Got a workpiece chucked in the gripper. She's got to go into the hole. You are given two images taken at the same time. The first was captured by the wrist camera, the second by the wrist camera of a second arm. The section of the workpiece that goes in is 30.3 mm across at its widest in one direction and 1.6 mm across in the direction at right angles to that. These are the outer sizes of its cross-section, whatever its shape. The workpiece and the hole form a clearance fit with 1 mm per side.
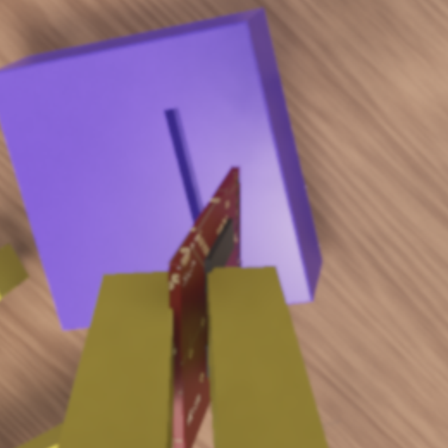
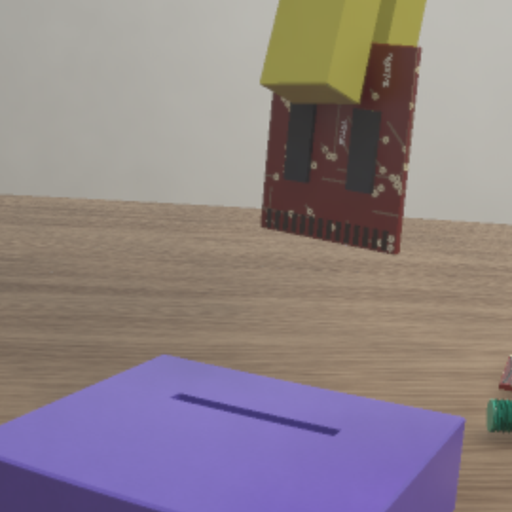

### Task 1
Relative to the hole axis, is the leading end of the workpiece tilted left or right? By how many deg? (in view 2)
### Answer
0°
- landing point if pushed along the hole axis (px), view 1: (267, 184)
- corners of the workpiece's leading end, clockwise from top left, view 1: (232, 165), (240, 165), (242, 321), (234, 320)
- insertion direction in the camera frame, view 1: [0.18, -0.21, 0.96]
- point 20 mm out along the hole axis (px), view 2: (259, 302)
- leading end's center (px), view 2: (326, 240)
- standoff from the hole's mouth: 29.3 mm
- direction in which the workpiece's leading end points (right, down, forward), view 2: [-0.12, 0.98, 0.18]
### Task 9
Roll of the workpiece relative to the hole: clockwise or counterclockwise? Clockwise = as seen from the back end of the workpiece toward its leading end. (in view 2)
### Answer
clockwise
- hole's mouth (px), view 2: (252, 414)
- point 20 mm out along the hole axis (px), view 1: (159, 215)
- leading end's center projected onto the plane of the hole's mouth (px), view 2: (314, 392)
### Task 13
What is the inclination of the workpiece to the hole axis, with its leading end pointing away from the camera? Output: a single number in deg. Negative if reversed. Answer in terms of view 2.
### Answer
0
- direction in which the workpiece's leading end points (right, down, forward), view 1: [0.18, -0.21, 0.96]
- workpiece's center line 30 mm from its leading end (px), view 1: (189, 340)
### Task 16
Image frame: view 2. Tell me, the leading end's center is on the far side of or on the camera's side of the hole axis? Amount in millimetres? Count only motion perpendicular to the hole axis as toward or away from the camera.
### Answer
far side, 14.2 mm
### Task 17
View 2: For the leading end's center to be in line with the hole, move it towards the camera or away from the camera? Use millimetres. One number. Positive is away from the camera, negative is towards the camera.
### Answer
-14.2
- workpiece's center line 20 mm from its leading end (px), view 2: (337, 131)
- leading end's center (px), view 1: (237, 245)
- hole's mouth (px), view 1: (188, 177)
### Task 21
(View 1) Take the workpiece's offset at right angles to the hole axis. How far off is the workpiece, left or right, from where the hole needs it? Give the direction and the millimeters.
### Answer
17.9 mm right
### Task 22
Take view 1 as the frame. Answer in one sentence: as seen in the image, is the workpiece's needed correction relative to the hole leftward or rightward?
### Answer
Its needed correction is leftward.
